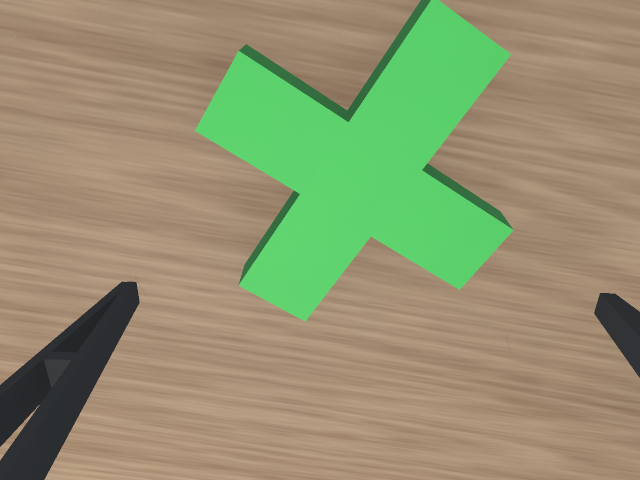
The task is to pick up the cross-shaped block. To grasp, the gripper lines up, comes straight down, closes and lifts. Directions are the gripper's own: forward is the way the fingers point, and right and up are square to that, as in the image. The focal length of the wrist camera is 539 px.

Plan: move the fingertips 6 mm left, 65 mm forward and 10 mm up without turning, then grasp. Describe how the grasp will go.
It's held firmly, and lifts cleanly.

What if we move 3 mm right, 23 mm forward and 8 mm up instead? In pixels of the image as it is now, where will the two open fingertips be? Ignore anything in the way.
[174, 221] and [578, 230]

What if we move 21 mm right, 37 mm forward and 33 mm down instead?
[253, 319] and [588, 327]

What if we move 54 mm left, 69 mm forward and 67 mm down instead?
[84, 338] and [350, 345]

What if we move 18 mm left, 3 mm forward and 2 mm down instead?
[68, 291] and [514, 302]

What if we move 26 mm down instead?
[151, 377] and [571, 388]

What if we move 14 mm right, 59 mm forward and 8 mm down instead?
[238, 221] and [556, 228]

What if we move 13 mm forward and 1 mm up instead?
[153, 264] and [575, 274]
